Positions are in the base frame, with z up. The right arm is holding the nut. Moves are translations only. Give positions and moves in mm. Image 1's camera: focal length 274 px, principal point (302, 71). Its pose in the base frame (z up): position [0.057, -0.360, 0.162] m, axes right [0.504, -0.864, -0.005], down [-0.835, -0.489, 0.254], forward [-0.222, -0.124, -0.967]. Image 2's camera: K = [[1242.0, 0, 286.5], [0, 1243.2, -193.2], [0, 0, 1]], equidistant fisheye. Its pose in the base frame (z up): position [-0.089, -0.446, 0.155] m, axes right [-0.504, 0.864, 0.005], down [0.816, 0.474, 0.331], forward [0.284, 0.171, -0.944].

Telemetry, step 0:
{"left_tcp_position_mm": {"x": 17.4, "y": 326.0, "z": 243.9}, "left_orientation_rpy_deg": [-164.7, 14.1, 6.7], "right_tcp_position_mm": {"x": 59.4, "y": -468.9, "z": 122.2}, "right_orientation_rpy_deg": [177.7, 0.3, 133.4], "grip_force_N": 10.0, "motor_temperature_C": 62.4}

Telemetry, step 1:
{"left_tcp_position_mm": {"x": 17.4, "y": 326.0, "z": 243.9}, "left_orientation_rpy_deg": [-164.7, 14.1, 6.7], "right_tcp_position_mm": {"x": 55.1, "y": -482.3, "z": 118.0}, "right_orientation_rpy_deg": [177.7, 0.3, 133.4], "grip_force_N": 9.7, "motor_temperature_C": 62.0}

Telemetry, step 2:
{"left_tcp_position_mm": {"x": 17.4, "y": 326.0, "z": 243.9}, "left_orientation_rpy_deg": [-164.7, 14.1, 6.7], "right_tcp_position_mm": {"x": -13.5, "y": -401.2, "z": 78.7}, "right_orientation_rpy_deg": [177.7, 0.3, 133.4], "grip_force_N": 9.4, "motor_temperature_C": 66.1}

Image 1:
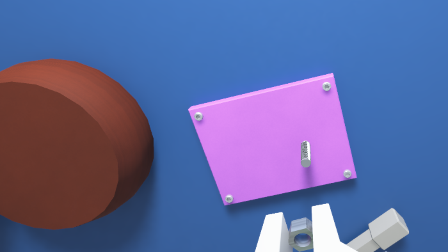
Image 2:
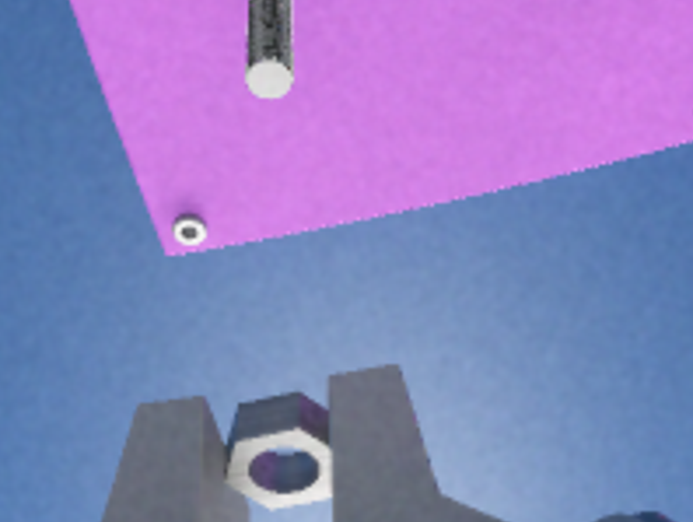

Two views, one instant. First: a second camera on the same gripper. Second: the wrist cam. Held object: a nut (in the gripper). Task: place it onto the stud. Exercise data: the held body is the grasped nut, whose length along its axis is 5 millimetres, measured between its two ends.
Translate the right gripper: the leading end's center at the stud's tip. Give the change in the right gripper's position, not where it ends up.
{"x": -4.4, "y": -4.5, "z": -51.5}

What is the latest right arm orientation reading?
[177.7, 0.3, 133.4]

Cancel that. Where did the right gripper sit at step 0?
{"x": 59.4, "y": -468.9, "z": 122.2}

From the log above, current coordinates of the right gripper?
{"x": -13.5, "y": -401.2, "z": 78.7}
